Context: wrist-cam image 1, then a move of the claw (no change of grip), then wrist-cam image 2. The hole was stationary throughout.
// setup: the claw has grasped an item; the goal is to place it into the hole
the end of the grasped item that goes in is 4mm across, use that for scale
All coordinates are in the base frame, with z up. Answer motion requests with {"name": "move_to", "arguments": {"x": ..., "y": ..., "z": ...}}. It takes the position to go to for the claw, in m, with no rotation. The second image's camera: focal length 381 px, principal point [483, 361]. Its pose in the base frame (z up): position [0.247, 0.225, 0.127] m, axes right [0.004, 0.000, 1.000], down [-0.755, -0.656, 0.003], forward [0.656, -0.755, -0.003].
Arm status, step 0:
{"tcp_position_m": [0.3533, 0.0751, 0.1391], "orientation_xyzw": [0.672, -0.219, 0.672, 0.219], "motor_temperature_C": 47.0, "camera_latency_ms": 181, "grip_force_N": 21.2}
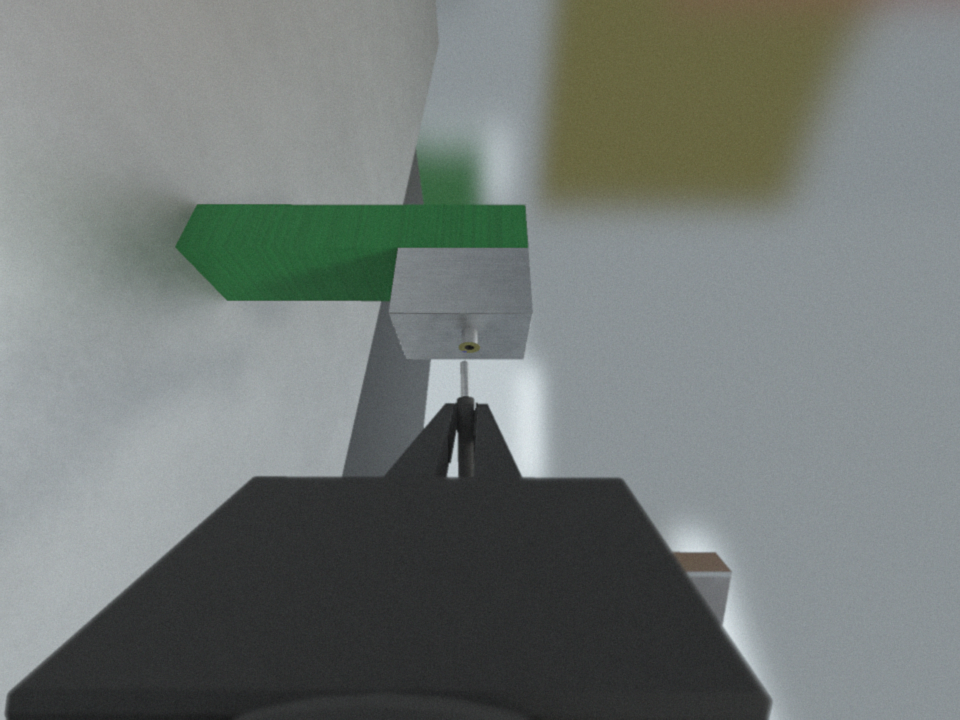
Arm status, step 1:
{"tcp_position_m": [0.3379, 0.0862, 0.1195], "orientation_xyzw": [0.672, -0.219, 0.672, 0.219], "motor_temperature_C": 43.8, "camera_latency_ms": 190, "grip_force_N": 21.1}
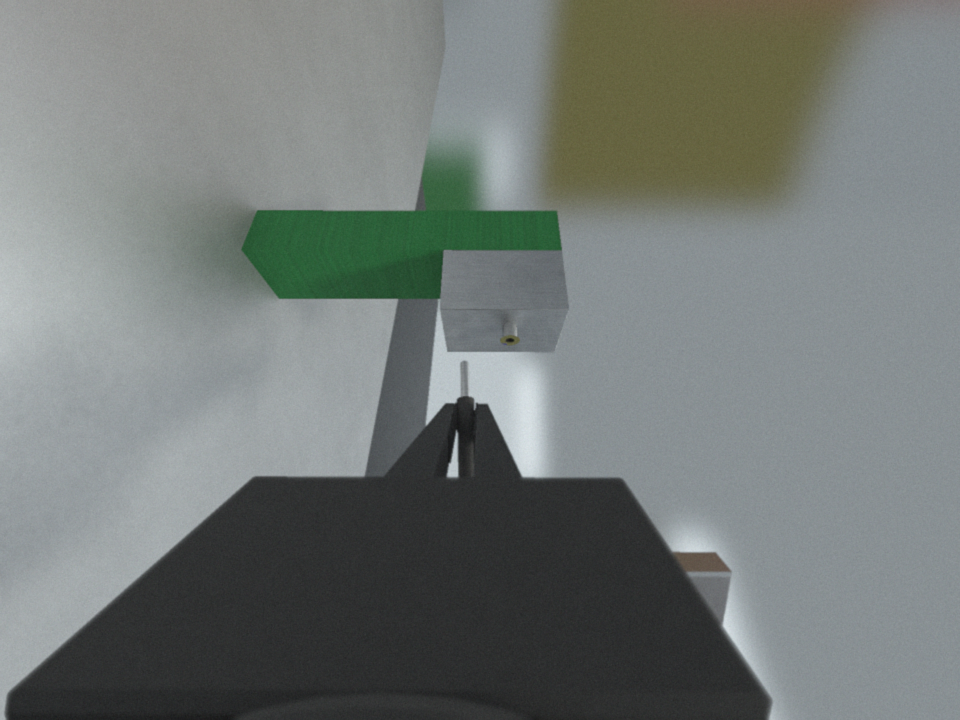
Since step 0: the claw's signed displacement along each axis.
[-0.0154, 0.0111, -0.0196]
